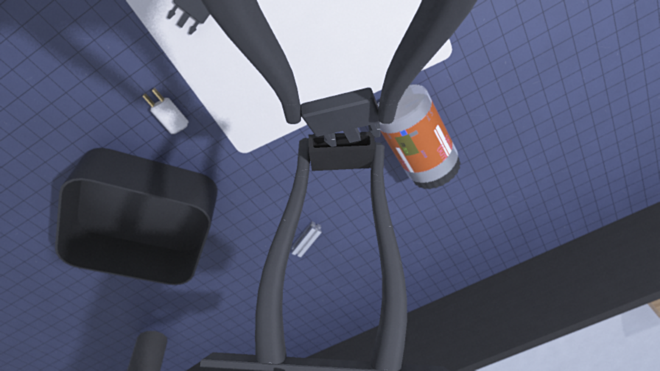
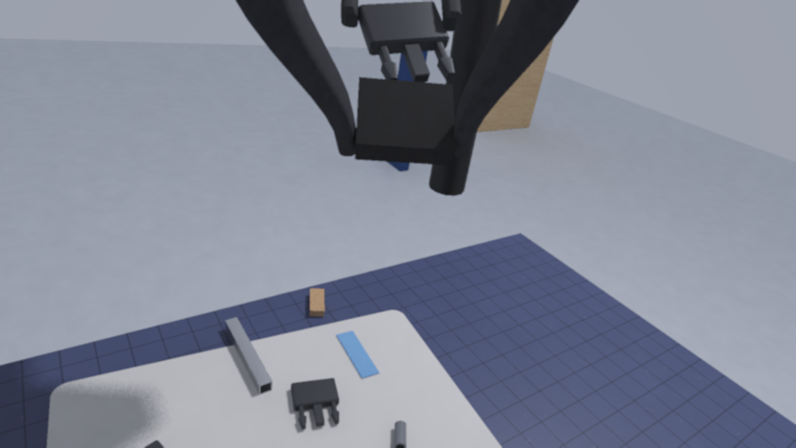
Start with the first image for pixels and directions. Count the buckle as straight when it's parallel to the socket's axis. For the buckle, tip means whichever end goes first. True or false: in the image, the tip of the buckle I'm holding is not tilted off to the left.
True

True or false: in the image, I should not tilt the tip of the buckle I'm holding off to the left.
False

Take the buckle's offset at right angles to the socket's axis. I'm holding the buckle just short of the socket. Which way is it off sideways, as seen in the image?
Right.

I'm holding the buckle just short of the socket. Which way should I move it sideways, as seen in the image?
Left.

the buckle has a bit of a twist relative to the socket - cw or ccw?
ccw

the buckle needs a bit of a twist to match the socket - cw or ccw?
cw

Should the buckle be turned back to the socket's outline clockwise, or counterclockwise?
clockwise

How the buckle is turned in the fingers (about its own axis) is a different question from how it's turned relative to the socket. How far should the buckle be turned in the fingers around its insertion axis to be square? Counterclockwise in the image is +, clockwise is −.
-6.3°

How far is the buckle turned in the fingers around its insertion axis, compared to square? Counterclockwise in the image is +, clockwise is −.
6.3°
